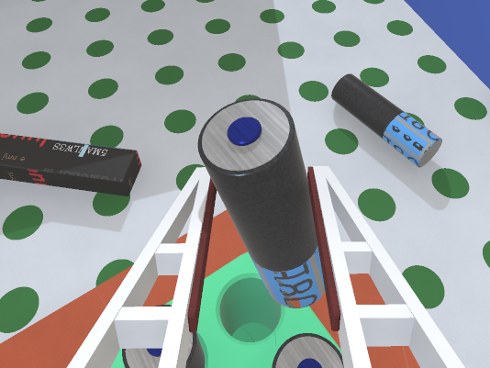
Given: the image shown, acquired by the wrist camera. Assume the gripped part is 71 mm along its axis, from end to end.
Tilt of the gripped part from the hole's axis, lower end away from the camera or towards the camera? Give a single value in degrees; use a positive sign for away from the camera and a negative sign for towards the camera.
0
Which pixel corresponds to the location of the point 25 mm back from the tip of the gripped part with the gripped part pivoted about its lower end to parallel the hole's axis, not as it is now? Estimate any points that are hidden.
(301, 236)
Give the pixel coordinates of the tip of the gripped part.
(296, 274)
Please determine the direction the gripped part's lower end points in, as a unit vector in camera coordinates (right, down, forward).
[0.21, 0.70, 0.68]
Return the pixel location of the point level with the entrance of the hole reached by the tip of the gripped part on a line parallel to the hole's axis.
(294, 298)
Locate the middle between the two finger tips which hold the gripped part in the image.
(262, 173)
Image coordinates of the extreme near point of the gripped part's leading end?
(297, 308)
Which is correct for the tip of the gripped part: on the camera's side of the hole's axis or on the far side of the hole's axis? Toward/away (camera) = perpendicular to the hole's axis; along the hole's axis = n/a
Far side
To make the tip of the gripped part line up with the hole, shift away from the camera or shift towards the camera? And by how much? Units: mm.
3.4 mm towards
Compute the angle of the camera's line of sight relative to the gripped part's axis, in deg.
25
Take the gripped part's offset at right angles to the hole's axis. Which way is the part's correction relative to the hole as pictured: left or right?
Left
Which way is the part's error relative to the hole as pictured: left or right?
Right
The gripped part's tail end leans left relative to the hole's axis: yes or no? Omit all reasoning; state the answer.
Yes
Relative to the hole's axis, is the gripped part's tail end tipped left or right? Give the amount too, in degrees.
12° left
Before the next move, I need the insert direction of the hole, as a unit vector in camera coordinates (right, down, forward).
[0.01, 0.71, 0.70]
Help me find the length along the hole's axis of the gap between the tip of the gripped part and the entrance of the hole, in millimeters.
20.5
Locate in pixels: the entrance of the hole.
(250, 307)
